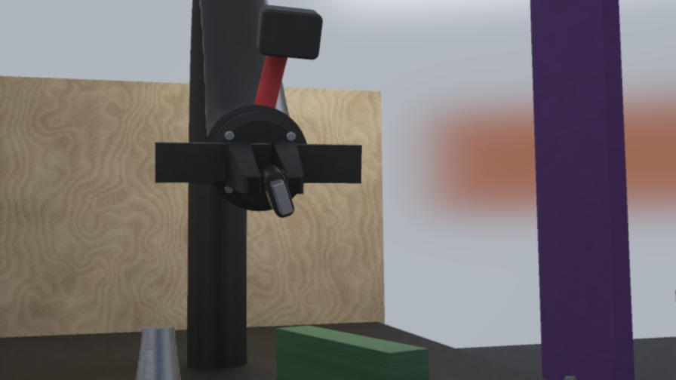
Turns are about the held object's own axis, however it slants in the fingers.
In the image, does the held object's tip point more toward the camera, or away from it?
toward

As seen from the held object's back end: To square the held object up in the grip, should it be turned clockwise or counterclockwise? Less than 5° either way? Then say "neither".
counterclockwise

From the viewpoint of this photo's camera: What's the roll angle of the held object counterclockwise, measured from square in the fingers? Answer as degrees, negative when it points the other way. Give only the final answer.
19

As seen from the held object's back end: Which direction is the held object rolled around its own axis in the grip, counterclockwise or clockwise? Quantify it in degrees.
clockwise, 19°

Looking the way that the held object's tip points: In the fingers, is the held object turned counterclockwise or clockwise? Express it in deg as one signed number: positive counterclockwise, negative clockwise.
-19
